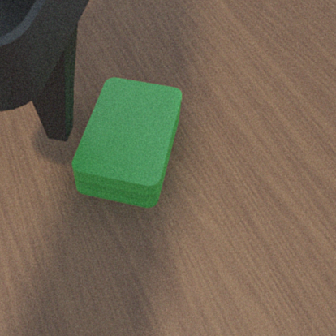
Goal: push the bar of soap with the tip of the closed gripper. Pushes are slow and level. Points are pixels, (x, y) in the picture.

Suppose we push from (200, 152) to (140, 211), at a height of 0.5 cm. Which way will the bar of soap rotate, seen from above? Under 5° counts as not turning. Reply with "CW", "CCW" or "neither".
CW
